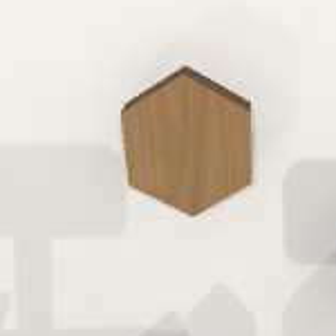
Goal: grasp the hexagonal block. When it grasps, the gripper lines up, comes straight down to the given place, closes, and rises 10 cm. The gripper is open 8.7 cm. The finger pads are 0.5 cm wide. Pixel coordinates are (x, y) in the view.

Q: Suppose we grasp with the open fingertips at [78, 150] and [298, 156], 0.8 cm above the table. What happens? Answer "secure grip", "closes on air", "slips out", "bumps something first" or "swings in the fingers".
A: secure grip
